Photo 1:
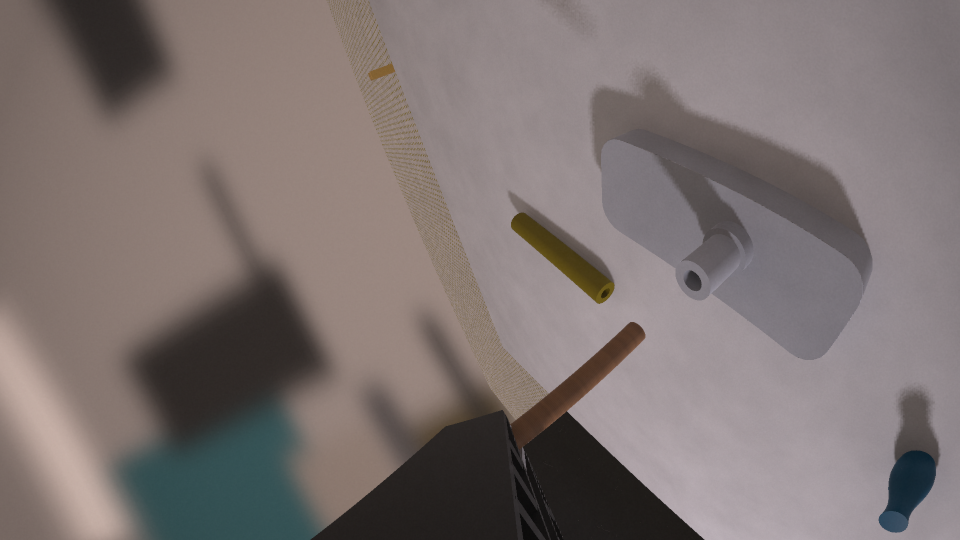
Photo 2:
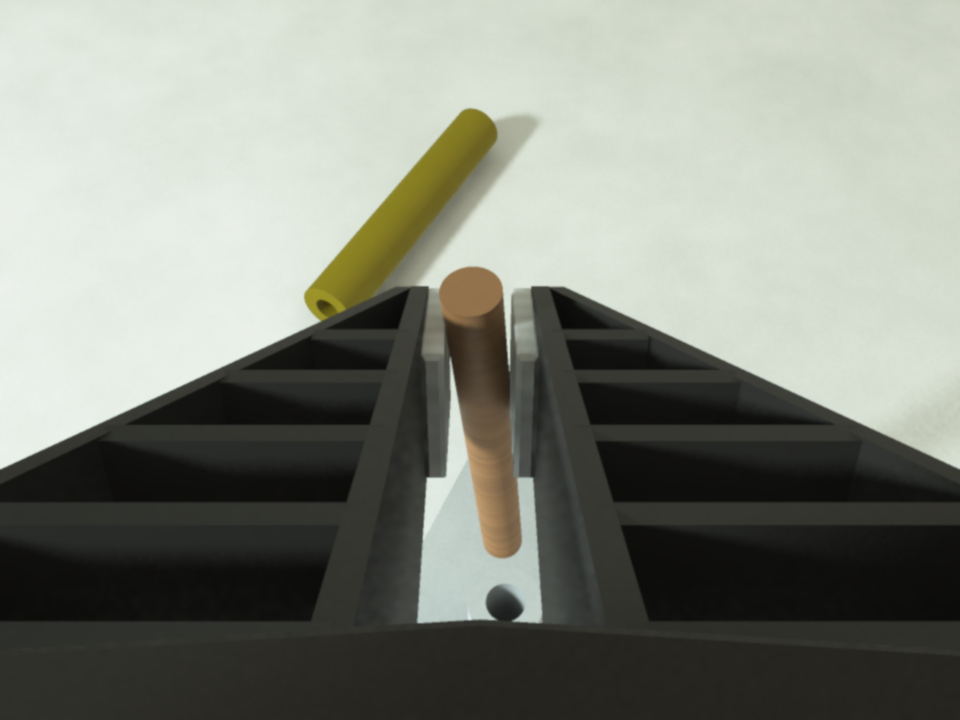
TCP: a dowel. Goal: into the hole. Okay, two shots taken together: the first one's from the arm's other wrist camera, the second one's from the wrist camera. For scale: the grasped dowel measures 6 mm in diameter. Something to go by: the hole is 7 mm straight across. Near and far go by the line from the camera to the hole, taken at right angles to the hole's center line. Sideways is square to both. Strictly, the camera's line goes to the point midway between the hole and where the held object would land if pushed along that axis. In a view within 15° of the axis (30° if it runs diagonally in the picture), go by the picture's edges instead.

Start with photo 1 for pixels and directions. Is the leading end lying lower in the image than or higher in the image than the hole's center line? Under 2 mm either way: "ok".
ok

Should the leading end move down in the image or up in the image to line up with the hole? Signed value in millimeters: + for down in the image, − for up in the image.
-0.9

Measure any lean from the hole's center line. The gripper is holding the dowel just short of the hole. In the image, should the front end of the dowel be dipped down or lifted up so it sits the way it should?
down

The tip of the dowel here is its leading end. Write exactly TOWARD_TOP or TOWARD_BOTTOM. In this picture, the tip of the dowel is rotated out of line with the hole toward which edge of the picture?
TOWARD_TOP
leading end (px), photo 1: (636, 330)
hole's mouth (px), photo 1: (692, 280)
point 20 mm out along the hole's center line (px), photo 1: (649, 316)
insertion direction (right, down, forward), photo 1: [0.85, -0.46, 0.26]
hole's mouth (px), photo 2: (505, 602)
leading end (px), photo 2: (502, 539)
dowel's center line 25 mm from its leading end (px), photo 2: (493, 465)
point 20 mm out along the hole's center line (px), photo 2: (508, 553)
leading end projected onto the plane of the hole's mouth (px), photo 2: (499, 603)
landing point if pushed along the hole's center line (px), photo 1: (693, 284)

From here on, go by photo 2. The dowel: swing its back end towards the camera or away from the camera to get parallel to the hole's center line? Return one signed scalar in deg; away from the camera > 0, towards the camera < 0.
4
